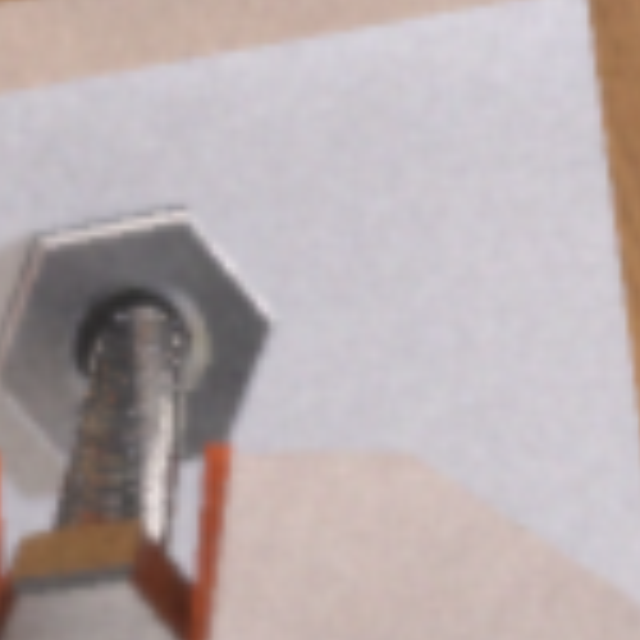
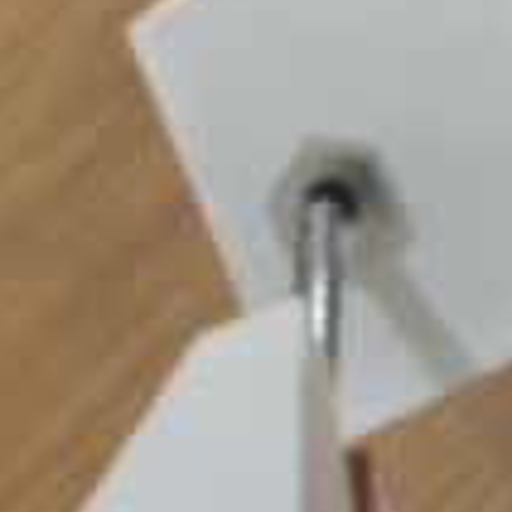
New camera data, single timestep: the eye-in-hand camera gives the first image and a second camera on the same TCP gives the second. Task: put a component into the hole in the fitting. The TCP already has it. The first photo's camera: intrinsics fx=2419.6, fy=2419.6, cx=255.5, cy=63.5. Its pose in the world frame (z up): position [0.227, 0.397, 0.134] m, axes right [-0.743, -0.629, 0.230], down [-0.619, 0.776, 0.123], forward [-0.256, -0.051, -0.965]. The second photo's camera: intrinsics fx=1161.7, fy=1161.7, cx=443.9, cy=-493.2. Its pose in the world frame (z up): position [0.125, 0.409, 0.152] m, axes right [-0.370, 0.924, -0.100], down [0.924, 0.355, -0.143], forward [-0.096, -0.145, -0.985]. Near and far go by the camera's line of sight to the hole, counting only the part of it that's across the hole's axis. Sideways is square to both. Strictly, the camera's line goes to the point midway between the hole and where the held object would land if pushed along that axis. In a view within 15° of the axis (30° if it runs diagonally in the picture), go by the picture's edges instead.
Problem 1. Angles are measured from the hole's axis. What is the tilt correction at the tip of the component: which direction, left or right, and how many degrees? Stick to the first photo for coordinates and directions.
Left, 14°
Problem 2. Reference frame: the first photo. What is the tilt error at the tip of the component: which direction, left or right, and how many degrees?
Right, 14°
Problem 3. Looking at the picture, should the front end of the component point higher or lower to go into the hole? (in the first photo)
lower
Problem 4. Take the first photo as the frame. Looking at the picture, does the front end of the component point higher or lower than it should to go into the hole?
higher
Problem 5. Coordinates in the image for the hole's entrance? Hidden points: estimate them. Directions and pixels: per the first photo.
(135, 351)
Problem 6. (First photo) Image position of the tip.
(143, 354)
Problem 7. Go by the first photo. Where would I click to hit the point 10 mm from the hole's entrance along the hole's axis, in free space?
(173, 401)
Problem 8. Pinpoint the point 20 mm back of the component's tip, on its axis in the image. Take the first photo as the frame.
(117, 504)
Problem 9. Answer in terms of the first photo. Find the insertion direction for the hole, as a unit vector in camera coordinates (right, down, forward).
[-0.23, -0.12, 0.97]
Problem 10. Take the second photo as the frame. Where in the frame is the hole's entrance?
(329, 210)
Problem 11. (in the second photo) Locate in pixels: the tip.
(322, 220)
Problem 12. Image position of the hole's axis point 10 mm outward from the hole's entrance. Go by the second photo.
(310, 254)
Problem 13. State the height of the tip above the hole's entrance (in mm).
2.2
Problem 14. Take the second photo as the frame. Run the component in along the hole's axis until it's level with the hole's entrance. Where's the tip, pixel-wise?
(326, 212)
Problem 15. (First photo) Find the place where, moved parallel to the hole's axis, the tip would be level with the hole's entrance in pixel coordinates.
(135, 344)
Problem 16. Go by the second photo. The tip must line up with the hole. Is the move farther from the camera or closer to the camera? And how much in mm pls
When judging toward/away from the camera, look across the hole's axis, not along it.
0.3 mm closer
